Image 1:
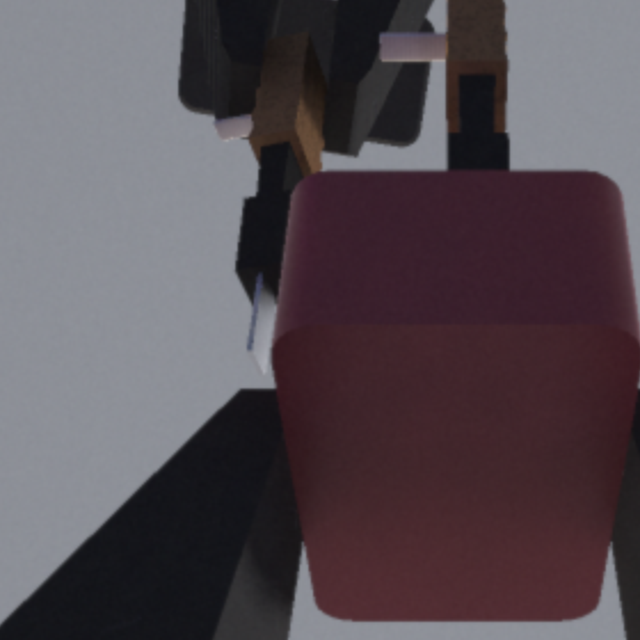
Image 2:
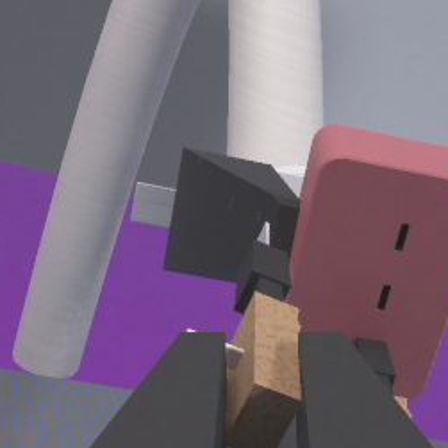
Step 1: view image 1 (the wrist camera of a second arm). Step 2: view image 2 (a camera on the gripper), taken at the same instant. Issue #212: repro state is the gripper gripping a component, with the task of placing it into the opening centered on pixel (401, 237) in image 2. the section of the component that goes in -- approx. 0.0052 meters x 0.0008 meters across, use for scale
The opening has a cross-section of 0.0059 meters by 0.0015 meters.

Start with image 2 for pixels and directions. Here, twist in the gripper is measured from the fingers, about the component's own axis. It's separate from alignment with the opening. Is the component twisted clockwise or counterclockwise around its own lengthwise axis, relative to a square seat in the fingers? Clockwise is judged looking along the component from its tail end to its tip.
Clockwise
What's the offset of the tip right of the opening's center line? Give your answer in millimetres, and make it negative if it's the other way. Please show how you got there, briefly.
Tip at (262, 233), opening at (401, 237)
Gap along the axis ≈ 6.5 mm
Pushed straight in, it lands at (262, 221)
Its miss has a component of 134.7 px left
Scale that way ≈ 4.81 px/mm
Offset = 134.7 / 4.81 = 28.0 mm
Answer: -28.0
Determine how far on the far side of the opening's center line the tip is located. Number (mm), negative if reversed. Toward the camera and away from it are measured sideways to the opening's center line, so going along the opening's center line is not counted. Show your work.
Image 2: tip at (262, 233), opening at (401, 237)
Image 1: tip at (255, 363), opening at (475, 411)
Let g be the gap along the axis, d the offset away from image 2's camera, and s the offset to the right in image 2
s ≈ -28.0 mm
In image 2 it looks -10.4 mm out along the axis: 0.4 g + 0.9 d + 0.16 s = -10.4
In image 1 it looks 6.9 mm out along the axis: 0.76 g + 0.6 d - 0.27 s = 6.9
Solving: g = 6.7 mm, d = -9.5 mm
Answer: -9.5
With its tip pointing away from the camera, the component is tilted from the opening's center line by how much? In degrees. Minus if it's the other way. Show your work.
Tip at (262, 233)
50 mm back along its center line: (262, 354)
If it were straight, that would be at (262, 354)
The difference has a component of 0.0 px toward the camera
At about 5.67 px/mm, that's 0.0 / 5.67 = 0.0 mm
Its tail end leans asin(0.0 / 50) = 0° that way
Answer: 0
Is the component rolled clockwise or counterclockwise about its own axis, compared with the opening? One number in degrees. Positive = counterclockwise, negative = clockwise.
-12
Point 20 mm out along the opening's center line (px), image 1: (474, 305)
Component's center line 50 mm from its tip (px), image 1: (288, 134)
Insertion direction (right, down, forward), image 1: [0.00, 0.79, -0.61]
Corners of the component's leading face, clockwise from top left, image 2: (265, 221), (269, 222), (259, 245), (255, 243)
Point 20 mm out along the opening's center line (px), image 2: (415, 277)
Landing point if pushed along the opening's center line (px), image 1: (250, 400)
